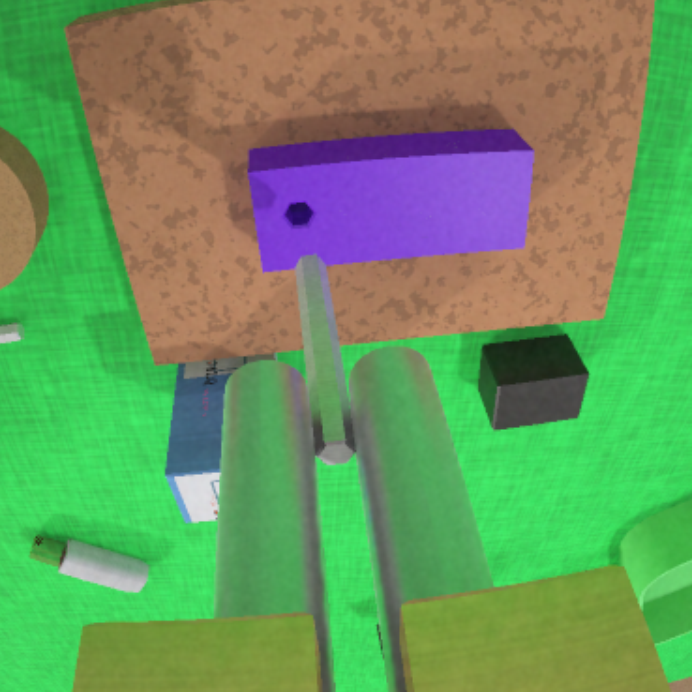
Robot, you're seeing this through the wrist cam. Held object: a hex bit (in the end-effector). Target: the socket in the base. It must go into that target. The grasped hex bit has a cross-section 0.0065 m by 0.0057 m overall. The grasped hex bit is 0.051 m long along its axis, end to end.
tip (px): x=310, y=265
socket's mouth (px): x=299, y=215
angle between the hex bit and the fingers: 4.2°
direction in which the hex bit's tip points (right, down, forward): [-0.05, -0.68, 0.73]
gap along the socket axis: 18.0 mm
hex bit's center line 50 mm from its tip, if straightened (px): x=332, y=440
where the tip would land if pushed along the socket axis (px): x=304, y=224
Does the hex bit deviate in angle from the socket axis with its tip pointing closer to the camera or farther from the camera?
closer
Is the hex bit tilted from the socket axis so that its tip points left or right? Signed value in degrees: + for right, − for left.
-0.3
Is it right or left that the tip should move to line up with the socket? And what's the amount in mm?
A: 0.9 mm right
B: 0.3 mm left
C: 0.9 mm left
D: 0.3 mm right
C
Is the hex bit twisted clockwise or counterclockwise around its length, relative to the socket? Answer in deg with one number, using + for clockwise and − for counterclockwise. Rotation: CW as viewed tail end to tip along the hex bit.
-0.7
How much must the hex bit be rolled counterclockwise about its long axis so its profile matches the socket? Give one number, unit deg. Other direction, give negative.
-0.7
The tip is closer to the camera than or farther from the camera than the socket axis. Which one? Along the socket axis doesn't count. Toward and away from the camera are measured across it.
farther
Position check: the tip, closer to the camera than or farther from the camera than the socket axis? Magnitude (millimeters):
farther, 2.8 mm
